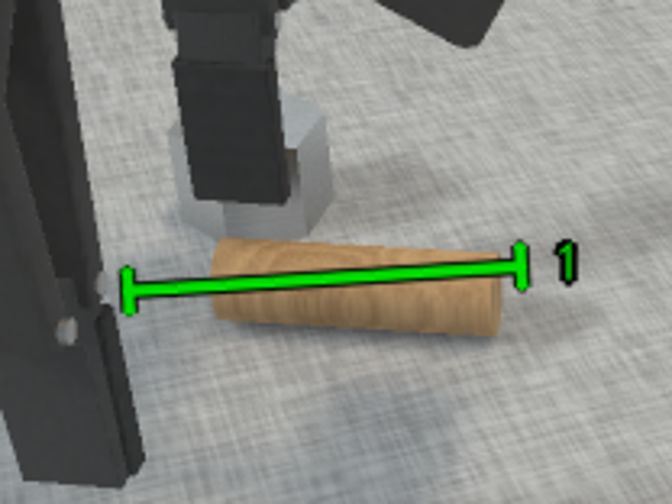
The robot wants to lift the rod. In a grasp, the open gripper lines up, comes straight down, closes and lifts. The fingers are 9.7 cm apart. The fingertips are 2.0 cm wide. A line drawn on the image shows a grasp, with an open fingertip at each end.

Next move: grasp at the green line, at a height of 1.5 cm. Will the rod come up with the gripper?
Yes
